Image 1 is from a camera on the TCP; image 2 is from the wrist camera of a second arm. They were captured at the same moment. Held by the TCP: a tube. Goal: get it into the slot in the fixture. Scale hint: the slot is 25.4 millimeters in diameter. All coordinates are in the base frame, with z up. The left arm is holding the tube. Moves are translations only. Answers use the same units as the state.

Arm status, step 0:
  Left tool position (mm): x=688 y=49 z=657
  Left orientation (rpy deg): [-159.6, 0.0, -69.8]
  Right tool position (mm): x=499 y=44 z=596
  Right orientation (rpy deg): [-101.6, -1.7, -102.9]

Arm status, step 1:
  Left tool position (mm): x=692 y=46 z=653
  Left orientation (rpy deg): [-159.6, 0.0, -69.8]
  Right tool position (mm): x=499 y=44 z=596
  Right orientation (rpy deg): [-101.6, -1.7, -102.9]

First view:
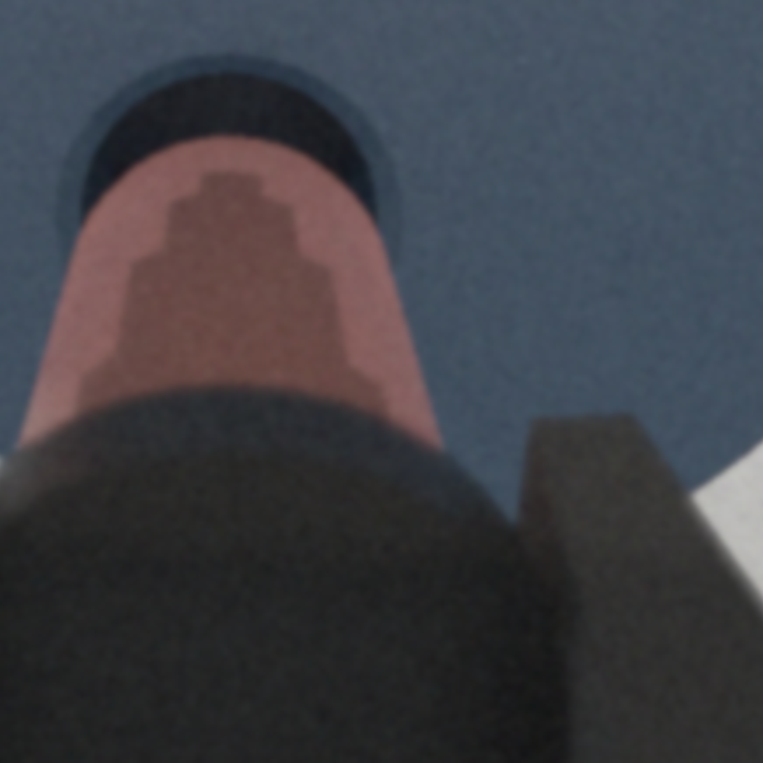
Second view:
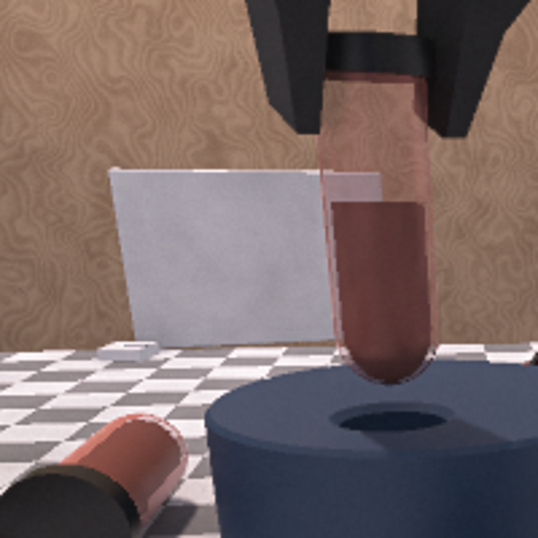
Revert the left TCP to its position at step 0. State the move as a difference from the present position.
x=-4 y=3 z=4
